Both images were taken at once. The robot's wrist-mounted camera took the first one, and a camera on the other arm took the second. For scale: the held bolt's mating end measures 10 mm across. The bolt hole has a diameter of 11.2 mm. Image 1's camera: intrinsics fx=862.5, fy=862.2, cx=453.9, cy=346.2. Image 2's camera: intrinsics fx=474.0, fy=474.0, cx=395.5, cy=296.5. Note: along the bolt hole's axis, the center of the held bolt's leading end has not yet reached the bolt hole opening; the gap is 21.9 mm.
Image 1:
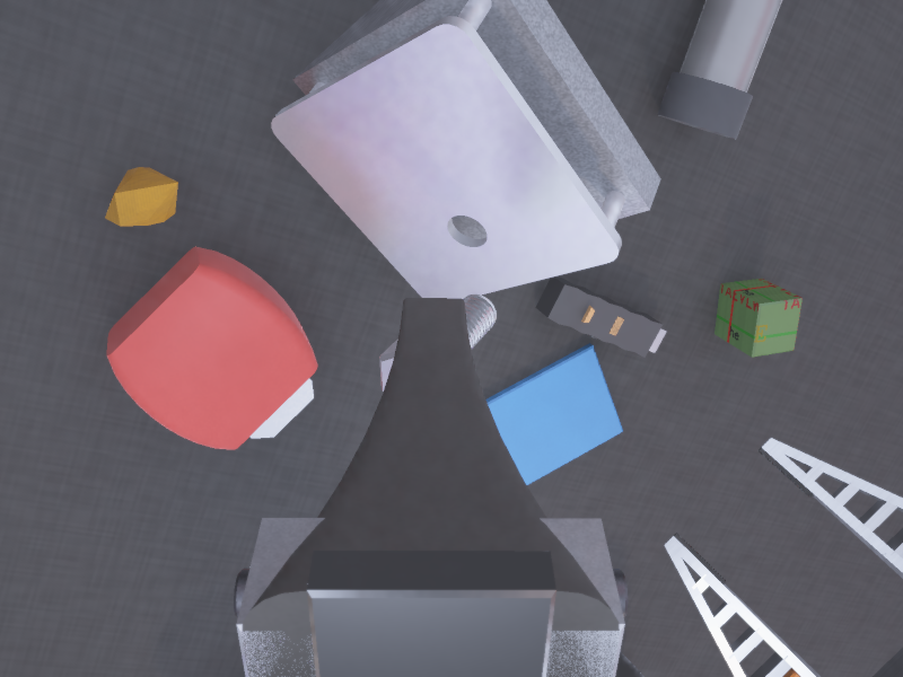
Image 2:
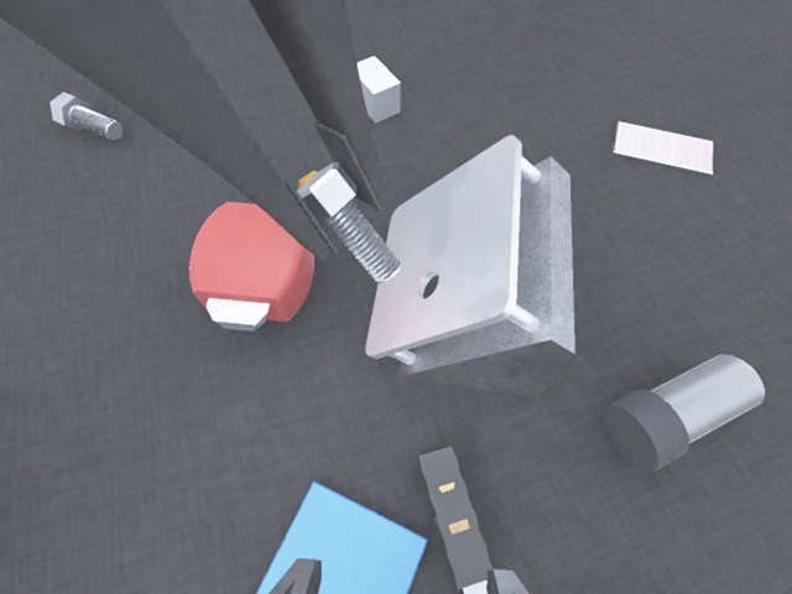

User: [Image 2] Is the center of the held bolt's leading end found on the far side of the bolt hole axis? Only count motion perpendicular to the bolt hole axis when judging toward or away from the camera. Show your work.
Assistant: Image 2: tip at (389, 273), bolt hole at (427, 284)
Image 1: tip at (479, 311), bolt hole at (467, 231)
Let g be the gap along the axis, d the offset away from image 2's camera, and s the offset downward in image 2
s ≈ 3.0 mm
In image 2 it looks 12.0 mm out along the axis: 0.84 g + 0.55 d - 0.01 s = 12.0
In image 1 it looks 11.7 mm across the axis (right is positive): -0.93 d + 0.36 s = 11.7
Solving: g = 21.8 mm, d = -11.4 mm
Answer: No
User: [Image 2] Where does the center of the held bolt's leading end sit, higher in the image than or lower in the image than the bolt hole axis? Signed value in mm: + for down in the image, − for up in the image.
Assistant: +3.0
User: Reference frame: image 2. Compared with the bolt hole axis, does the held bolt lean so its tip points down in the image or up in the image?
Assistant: Down
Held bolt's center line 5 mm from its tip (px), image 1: (470, 320)
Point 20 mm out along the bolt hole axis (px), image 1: (438, 286)
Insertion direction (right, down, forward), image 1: [0.36, -0.75, 0.55]
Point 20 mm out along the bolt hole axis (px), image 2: (383, 259)
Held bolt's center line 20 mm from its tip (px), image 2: (348, 223)
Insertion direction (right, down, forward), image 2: [0.76, 0.41, 0.51]
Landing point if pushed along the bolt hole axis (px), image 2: (439, 301)
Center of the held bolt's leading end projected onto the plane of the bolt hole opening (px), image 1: (508, 249)
